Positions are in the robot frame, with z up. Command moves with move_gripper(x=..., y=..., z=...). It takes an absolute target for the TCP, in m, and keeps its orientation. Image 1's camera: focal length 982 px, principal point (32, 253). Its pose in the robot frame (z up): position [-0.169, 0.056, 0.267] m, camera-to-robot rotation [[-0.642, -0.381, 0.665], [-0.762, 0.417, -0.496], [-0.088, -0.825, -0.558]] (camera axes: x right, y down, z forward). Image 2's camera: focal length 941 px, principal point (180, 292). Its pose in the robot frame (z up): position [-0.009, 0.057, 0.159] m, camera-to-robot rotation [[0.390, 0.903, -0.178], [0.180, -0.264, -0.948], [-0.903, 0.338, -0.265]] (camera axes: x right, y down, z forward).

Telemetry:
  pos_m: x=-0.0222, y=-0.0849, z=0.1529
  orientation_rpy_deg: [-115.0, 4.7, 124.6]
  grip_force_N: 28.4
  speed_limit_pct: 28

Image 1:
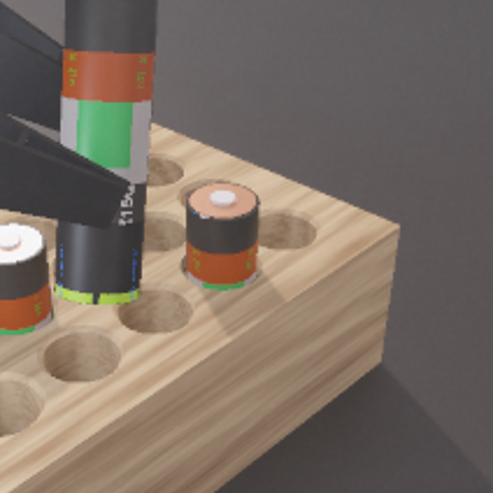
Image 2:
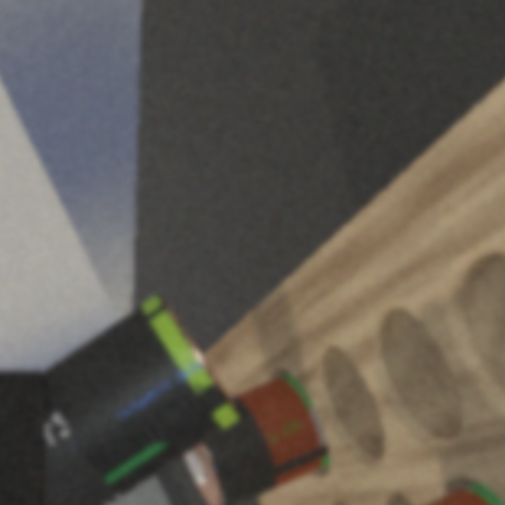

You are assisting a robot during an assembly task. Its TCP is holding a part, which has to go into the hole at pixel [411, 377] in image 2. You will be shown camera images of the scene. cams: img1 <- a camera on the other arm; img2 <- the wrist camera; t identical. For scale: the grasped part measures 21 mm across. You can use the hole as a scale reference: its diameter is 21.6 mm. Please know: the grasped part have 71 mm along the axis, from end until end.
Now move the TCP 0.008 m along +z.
move_gripper(x=-0.0222, y=-0.0849, z=0.1609)
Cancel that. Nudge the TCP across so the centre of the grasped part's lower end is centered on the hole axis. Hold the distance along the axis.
move_gripper(x=-0.0077, y=-0.0905, z=0.1529)
